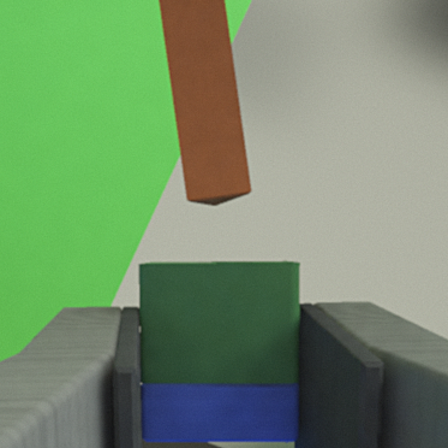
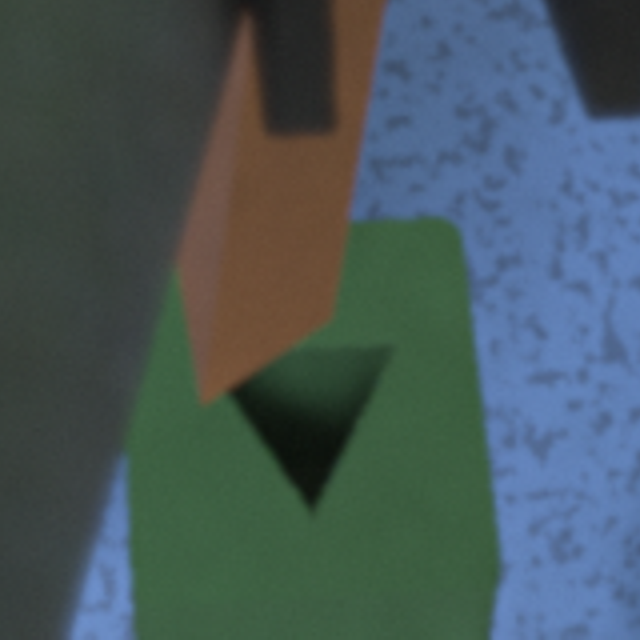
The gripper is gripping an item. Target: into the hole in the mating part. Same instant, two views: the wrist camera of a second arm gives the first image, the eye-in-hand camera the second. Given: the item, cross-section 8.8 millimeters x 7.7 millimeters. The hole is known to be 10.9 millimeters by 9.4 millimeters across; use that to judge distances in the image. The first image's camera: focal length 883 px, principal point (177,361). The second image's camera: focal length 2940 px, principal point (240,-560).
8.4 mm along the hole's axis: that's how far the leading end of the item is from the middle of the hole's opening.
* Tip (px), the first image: (217,200)
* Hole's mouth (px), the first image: (219,262)
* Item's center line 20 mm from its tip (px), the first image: (197,55)
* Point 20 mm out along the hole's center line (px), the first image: (218,117)
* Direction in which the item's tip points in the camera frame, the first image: [0.14, 0.99, 0.02]
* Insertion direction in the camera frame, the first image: [0.01, 0.99, 0.12]
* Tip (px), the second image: (236,331)
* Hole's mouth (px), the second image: (303,401)
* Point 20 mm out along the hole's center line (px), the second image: (310,220)
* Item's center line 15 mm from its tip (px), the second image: (261,150)
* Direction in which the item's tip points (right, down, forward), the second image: [-0.08, 0.78, 0.62]
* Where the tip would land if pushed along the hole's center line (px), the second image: (236,403)
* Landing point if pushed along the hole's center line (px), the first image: (218,262)
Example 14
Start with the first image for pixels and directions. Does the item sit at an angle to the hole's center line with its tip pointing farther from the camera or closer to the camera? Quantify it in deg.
Closer, 5°
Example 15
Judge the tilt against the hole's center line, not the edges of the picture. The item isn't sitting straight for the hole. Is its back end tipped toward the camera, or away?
Away
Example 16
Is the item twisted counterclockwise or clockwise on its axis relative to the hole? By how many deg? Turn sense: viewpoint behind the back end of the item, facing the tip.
Clockwise, 24°
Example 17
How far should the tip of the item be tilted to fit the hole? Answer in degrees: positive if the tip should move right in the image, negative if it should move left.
-8°
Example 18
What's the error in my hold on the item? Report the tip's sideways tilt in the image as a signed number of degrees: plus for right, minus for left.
8°
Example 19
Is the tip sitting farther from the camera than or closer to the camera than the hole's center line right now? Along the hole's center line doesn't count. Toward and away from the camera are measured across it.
Closer
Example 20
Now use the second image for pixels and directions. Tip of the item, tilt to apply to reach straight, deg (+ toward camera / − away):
-8°
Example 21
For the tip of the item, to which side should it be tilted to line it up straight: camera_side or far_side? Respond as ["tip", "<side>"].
["tip", "far_side"]
